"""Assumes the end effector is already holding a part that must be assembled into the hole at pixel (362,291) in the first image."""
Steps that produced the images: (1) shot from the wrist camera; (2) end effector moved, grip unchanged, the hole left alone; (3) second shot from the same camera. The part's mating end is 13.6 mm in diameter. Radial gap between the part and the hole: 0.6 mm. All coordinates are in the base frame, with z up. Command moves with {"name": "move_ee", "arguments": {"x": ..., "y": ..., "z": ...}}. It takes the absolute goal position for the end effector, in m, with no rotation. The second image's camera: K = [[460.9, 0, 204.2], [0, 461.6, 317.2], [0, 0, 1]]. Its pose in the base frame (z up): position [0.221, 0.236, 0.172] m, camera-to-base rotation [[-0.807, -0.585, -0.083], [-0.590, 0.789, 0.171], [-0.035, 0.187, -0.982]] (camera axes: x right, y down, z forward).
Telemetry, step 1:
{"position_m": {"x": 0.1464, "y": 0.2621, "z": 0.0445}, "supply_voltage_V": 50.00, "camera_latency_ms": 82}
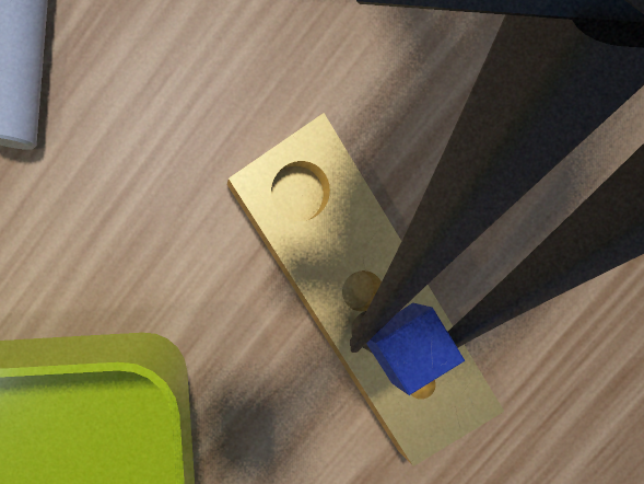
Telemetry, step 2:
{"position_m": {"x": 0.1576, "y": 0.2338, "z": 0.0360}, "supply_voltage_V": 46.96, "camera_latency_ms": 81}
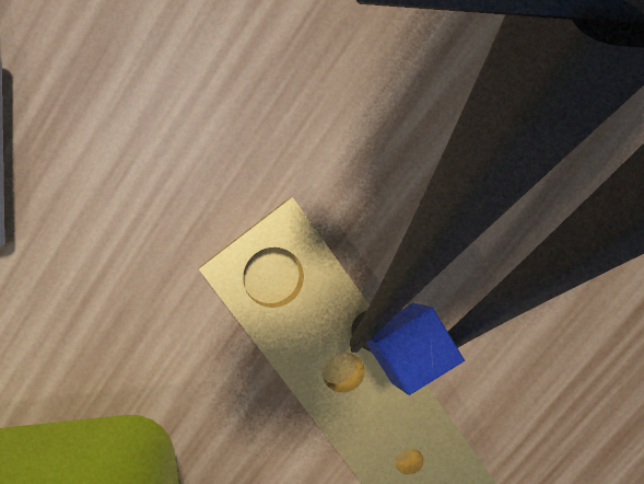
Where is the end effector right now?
{"x": 0.1576, "y": 0.2338, "z": 0.0360}

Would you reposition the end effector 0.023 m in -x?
{"name": "move_ee", "arguments": {"x": 0.1346, "y": 0.2338, "z": 0.0360}}

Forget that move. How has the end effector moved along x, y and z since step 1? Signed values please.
{"x": 0.0112, "y": -0.0283, "z": -0.0085}
